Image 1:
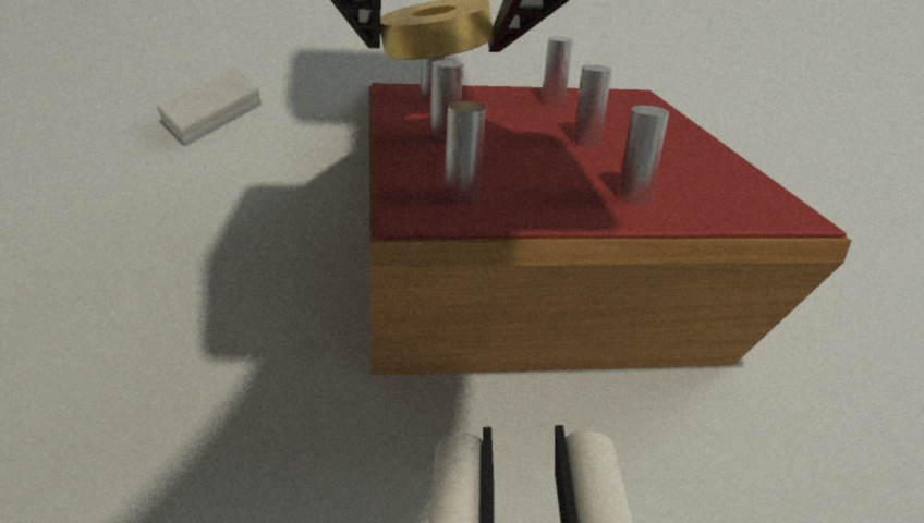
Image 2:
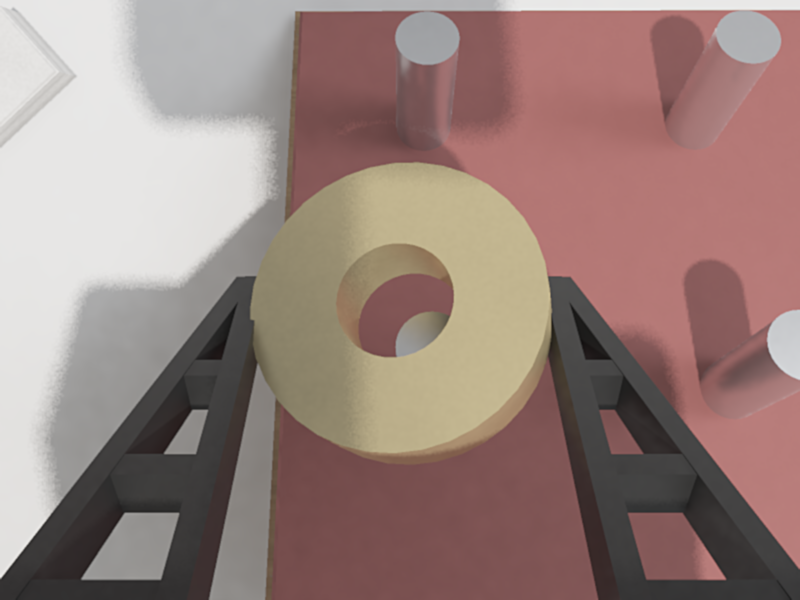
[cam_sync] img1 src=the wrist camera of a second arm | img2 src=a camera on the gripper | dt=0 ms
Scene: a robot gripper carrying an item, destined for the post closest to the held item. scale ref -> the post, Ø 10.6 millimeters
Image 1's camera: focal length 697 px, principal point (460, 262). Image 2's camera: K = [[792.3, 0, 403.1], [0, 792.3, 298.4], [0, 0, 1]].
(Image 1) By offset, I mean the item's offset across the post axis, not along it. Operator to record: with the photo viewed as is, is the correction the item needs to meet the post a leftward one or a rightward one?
Rightward
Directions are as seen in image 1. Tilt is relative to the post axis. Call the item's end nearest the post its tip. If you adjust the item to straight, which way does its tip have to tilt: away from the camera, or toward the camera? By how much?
Toward the camera, 2 degrees
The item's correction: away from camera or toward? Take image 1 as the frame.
Toward the camera.
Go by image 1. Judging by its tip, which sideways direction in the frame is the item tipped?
Right
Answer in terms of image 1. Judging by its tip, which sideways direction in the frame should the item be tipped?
Left
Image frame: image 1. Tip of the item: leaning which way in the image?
Right
